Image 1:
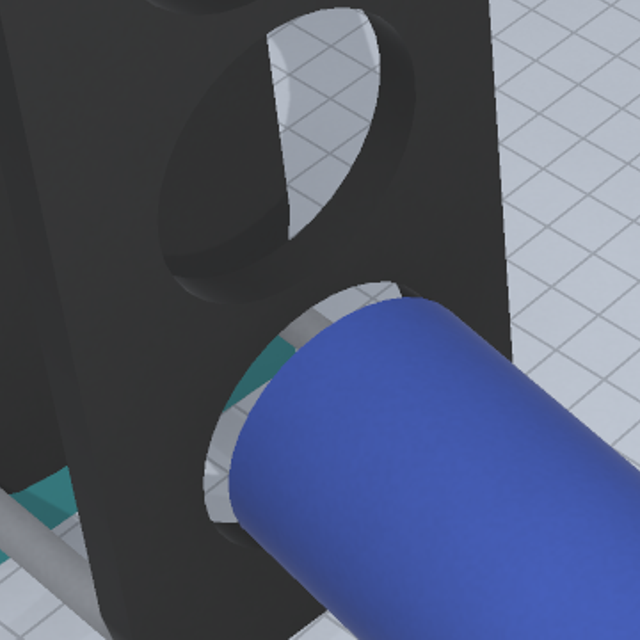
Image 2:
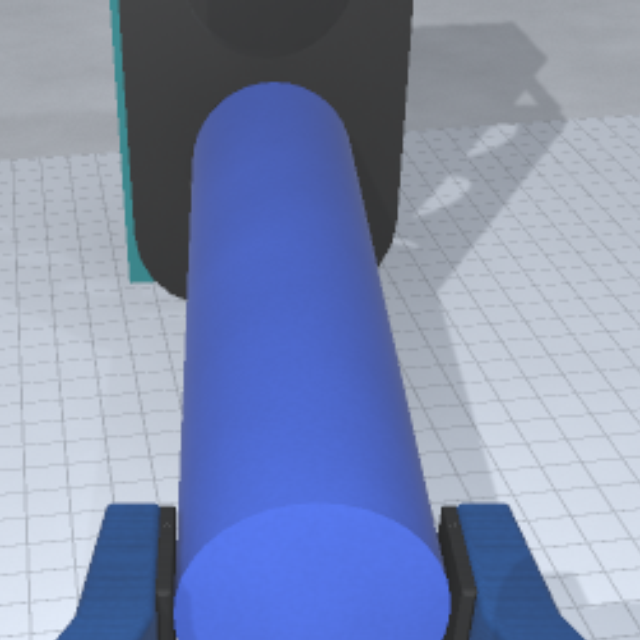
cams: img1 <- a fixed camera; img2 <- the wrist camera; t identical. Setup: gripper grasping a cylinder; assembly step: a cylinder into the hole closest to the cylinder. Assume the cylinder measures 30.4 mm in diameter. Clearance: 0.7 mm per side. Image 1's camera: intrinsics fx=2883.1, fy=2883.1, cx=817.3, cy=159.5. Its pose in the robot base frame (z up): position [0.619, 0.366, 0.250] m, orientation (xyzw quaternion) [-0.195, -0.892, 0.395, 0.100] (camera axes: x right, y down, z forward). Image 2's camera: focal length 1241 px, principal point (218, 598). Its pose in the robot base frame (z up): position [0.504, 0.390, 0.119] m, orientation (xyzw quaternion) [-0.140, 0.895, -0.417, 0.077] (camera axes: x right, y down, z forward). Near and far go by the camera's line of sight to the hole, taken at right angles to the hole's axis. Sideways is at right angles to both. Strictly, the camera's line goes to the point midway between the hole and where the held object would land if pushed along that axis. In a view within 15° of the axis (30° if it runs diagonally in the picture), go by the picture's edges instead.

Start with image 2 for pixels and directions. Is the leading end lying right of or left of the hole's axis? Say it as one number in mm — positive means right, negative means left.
0.7
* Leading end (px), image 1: (352, 423)
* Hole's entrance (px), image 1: (325, 416)
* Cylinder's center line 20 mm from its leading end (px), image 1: (474, 533)
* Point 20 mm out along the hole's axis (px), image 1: (457, 515)
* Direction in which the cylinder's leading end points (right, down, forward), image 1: [-0.69, -0.50, 0.53]
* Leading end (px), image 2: (272, 164)
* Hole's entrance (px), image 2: (268, 166)
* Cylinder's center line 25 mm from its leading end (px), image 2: (276, 218)
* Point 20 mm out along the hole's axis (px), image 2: (281, 207)
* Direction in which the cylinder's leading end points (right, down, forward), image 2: [0.00, -0.64, 0.77]
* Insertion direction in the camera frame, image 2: [-0.08, -0.64, 0.77]
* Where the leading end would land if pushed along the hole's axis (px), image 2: (269, 156)
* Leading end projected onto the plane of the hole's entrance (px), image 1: (324, 402)
